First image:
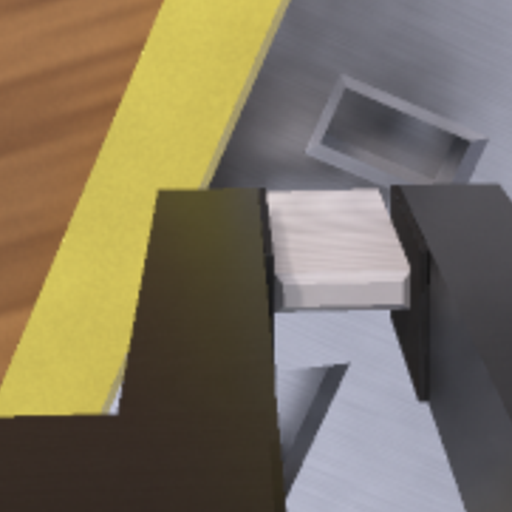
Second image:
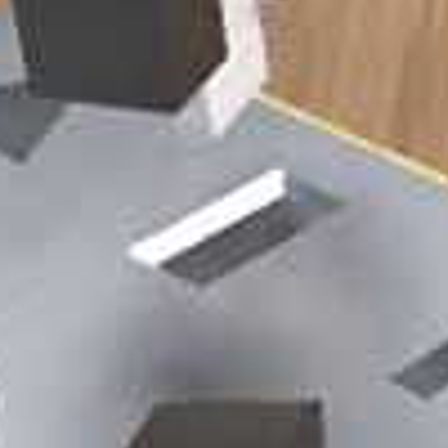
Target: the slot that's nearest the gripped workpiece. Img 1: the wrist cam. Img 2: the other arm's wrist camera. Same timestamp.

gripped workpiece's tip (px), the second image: (225, 113)
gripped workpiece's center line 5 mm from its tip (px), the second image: (218, 75)
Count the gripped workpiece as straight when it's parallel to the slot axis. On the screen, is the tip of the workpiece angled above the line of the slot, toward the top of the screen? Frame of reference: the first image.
Yes
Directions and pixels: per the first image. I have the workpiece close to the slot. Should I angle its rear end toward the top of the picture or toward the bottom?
Top
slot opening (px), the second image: (241, 227)
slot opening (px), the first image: (397, 145)
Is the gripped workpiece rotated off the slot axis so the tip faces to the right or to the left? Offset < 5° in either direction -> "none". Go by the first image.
none
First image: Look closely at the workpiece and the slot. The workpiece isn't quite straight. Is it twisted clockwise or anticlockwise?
anticlockwise
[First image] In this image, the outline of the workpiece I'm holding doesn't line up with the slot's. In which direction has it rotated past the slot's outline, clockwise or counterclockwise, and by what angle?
Counterclockwise, 24°.
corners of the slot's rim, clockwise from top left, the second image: (150, 250), (278, 181), (329, 205), (201, 277)
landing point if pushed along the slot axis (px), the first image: (316, 190)
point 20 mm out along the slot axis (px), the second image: (219, 70)
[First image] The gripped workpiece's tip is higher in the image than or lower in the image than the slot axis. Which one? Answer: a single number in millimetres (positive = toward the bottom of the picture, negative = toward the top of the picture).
+6
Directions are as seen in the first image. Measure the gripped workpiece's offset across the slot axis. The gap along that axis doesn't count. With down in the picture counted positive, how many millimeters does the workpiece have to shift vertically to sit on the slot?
-6 mm
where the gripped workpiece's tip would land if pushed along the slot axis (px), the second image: (233, 171)
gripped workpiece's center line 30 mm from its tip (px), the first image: (341, 286)
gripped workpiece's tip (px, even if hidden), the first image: (320, 205)
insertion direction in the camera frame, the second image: [0.02, 0.83, 0.56]
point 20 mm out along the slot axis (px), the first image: (417, 182)
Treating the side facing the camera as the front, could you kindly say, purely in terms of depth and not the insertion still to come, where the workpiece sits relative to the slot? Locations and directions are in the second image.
Behind it
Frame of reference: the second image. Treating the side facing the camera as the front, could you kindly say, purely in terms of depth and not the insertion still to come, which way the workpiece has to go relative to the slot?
Toward the front
